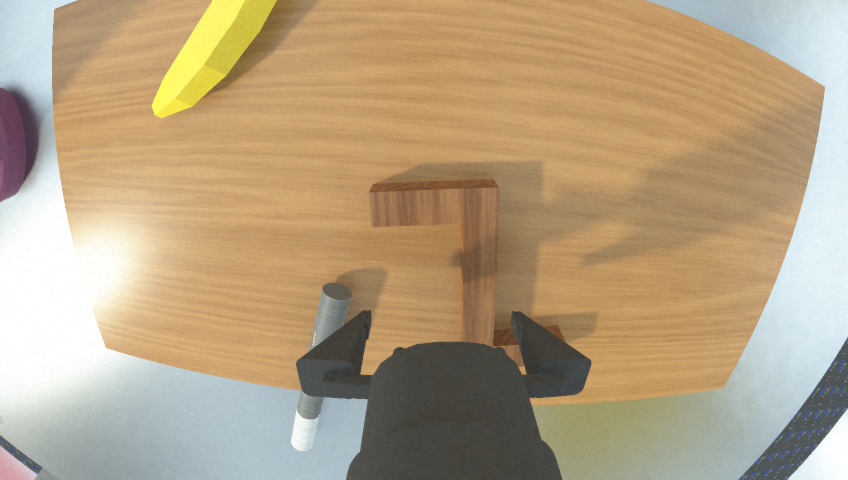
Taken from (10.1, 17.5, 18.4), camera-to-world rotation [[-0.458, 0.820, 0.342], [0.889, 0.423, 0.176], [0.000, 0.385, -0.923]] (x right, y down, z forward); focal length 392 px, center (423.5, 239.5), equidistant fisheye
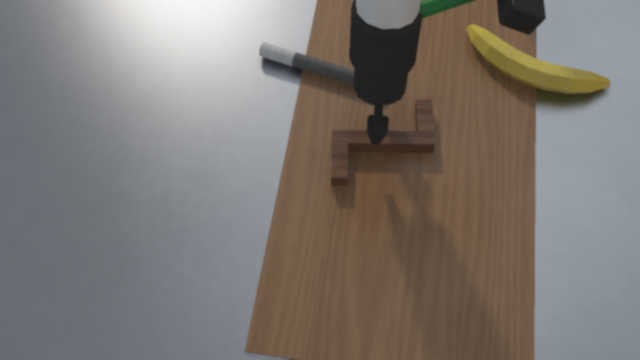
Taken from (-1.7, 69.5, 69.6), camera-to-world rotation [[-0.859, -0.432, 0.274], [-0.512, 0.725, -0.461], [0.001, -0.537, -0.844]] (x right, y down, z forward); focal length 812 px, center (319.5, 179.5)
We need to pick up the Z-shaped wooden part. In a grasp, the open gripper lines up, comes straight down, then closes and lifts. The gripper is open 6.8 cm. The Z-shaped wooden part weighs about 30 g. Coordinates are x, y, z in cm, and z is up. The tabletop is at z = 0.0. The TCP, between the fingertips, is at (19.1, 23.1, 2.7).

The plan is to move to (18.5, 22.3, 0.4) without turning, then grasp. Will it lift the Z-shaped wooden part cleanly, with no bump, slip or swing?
Yes

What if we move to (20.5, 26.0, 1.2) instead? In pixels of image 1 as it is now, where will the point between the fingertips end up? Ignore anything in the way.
(475, 338)
